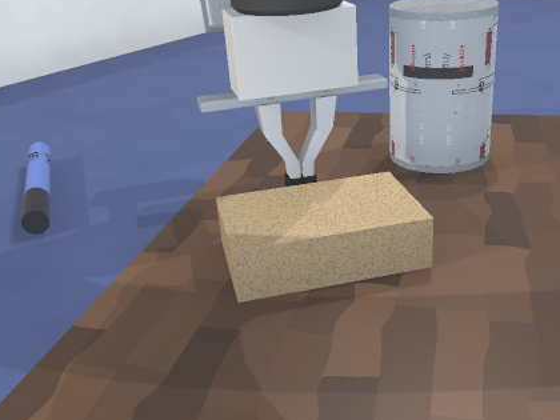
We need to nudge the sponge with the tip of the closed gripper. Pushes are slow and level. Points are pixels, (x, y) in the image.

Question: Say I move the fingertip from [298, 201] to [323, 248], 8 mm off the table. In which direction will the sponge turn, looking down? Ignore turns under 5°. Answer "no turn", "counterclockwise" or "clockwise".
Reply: no turn
